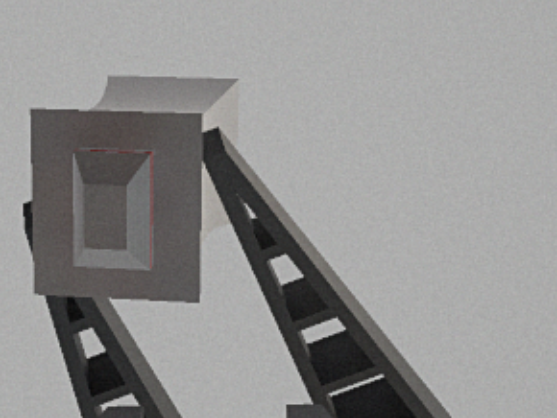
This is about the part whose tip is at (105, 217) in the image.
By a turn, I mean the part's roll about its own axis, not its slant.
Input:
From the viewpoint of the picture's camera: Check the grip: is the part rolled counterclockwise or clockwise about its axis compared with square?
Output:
Clockwise
